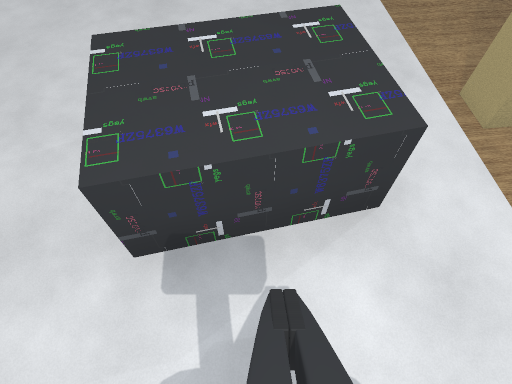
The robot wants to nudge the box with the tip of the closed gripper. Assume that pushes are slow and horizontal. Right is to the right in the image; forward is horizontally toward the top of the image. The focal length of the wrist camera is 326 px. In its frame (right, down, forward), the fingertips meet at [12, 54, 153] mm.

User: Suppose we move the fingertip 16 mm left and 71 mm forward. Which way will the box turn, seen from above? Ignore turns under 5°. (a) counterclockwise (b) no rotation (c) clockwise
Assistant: b

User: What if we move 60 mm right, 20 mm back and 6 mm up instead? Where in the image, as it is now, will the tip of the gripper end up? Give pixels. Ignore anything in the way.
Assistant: [428, 349]

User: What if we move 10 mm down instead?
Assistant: [281, 311]

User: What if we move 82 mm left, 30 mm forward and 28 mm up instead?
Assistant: [100, 219]

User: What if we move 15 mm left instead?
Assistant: [250, 306]

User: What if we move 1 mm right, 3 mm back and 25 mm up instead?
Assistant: [290, 296]

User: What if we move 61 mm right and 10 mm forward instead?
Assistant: [406, 285]
